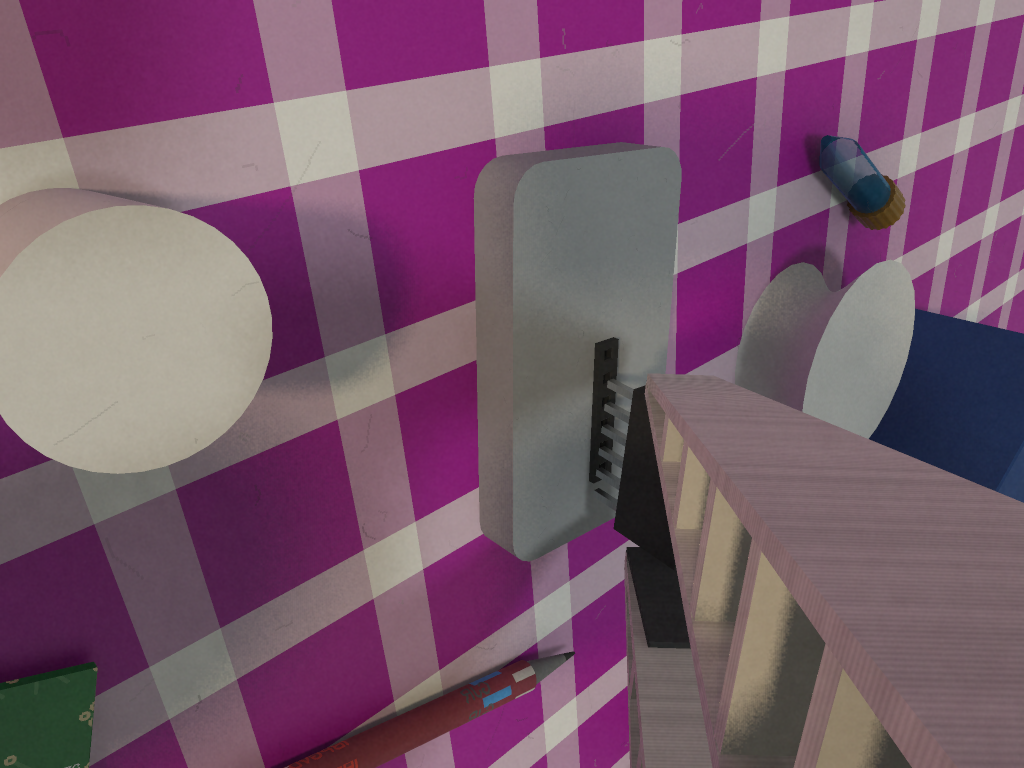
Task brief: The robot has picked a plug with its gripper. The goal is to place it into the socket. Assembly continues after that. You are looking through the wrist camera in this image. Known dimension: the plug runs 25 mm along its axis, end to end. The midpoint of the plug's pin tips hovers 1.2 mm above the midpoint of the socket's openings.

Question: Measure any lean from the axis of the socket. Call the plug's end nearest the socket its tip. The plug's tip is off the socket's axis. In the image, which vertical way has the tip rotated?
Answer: Up
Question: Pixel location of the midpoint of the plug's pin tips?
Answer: x=602, y=439
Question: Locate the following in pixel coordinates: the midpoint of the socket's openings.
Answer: x=605, y=413
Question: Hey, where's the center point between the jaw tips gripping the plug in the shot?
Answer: x=666, y=477
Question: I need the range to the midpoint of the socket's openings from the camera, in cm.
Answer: 16.4 cm
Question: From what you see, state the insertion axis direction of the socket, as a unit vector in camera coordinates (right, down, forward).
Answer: [-0.66, -0.30, 0.69]
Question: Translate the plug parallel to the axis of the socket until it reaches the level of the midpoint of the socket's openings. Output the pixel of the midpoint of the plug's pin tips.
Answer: x=598, y=437
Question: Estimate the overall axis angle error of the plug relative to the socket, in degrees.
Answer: 5°
